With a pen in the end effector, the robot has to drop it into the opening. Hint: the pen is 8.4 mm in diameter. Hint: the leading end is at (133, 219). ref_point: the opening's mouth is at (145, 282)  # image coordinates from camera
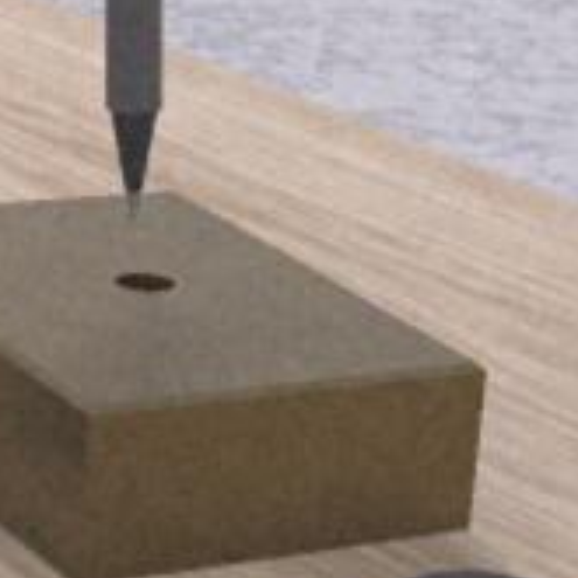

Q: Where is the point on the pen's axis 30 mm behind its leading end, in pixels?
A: (134, 19)

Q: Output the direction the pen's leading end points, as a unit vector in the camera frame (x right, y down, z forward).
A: [-0.04, 0.97, 0.23]

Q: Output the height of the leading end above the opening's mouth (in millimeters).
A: 8.8 mm

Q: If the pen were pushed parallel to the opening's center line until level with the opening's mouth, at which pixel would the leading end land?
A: (129, 275)

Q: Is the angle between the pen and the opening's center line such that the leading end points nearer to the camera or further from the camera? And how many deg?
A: Nearer, 3 deg

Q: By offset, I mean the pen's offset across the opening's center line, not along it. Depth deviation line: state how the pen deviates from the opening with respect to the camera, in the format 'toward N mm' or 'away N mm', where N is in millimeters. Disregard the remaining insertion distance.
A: away 2.8 mm
